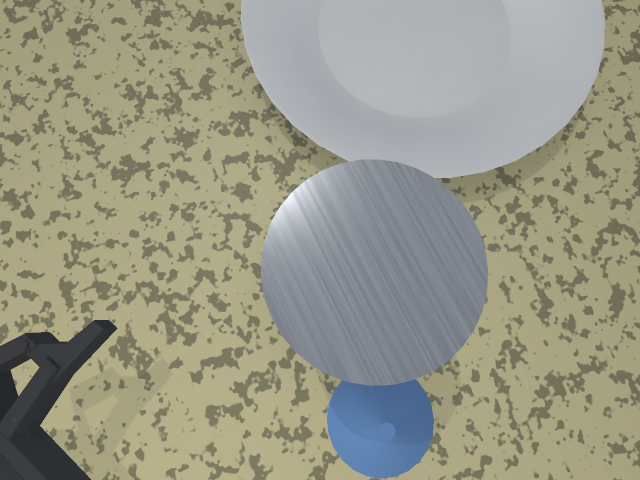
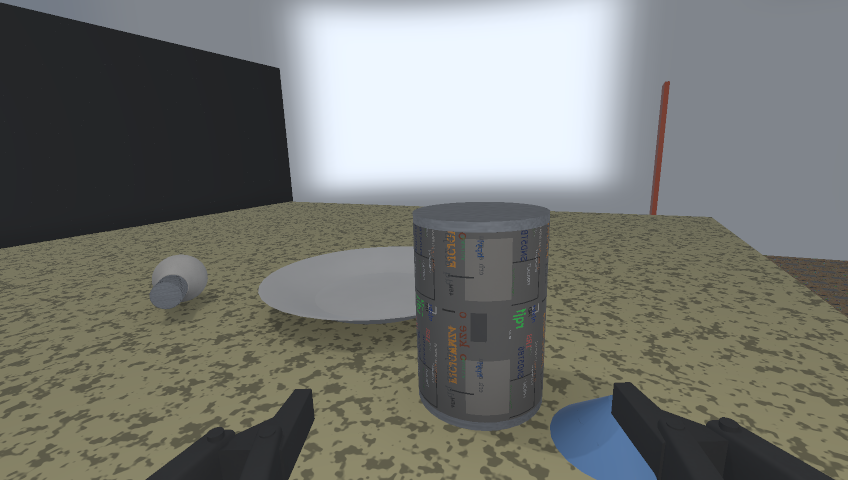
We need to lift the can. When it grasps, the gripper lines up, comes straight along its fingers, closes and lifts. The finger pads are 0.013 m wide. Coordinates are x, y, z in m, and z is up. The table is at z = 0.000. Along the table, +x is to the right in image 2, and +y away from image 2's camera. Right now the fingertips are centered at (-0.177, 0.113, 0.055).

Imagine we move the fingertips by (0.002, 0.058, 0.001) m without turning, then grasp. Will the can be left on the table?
Yes.

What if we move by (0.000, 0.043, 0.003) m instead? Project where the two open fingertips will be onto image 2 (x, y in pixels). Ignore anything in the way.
(338, 339) and (568, 334)

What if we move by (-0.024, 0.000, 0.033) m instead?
(234, 321) and (549, 313)

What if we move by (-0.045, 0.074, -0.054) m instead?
(280, 406) and (465, 403)

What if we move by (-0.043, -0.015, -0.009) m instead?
(172, 461) and (498, 455)
